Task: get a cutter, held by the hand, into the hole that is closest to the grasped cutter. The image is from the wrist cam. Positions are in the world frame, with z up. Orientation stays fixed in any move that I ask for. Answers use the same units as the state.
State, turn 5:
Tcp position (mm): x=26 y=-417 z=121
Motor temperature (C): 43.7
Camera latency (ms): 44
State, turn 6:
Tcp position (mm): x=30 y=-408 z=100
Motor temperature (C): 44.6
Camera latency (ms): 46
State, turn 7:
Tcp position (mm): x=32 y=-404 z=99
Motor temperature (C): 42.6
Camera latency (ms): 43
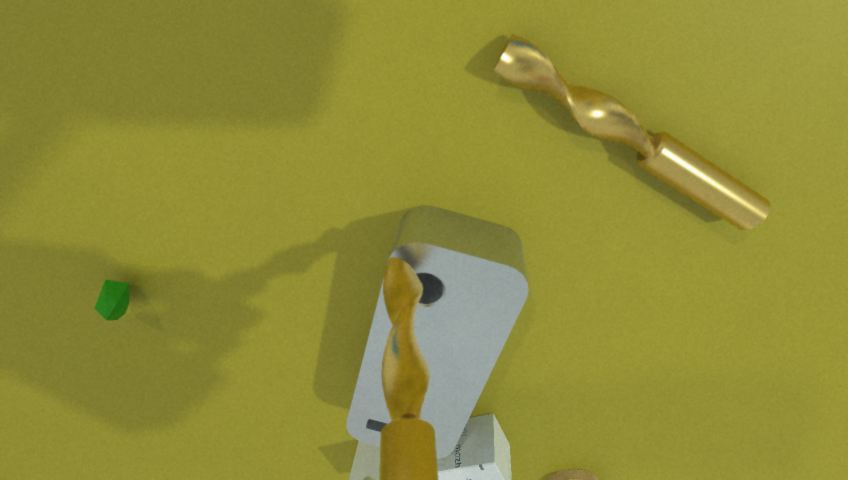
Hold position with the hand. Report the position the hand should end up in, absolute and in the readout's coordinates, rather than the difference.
x=32 y=-404 z=99
